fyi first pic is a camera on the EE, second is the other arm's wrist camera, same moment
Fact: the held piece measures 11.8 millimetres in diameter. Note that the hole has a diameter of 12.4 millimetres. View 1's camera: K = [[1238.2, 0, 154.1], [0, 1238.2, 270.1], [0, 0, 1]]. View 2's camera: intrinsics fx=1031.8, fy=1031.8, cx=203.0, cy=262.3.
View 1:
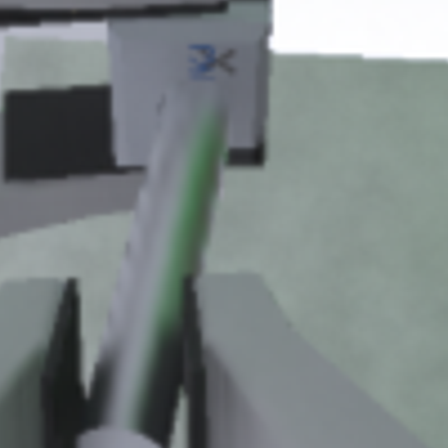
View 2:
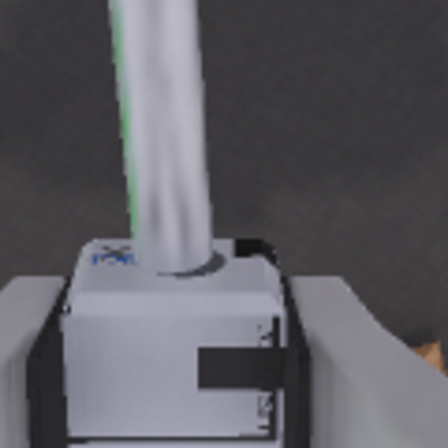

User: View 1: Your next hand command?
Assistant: Swing the held piece's rear end 6 degrees right and 3 degrees away from the camera, pivoting on its tip. Shift the held piece 0.05 cm left and 0.17 cm away from the camera. Then slide it straight in.
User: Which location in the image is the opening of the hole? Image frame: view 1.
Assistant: (195, 113)
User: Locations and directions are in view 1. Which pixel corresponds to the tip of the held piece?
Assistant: (198, 108)
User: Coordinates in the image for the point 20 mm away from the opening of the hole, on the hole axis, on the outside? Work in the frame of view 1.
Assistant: (191, 196)
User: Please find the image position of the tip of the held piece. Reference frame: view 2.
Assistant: (173, 254)
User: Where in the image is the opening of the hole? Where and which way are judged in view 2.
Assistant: (184, 261)
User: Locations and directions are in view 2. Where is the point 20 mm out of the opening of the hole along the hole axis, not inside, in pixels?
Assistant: (183, 131)
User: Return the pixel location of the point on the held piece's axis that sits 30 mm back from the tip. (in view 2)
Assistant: (157, 59)
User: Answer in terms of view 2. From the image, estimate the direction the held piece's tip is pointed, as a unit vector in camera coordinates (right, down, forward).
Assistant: [0.06, 0.88, 0.46]
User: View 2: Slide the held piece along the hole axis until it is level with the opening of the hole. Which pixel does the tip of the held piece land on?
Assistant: (173, 260)
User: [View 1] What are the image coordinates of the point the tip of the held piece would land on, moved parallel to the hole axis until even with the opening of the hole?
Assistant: (199, 105)
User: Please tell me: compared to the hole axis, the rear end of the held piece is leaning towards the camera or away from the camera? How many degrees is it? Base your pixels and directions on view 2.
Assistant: towards, 6 degrees
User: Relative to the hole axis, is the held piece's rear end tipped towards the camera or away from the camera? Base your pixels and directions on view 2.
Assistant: towards
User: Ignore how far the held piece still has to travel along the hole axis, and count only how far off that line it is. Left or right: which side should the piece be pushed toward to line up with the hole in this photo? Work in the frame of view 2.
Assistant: right
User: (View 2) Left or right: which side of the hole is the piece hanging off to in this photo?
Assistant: left
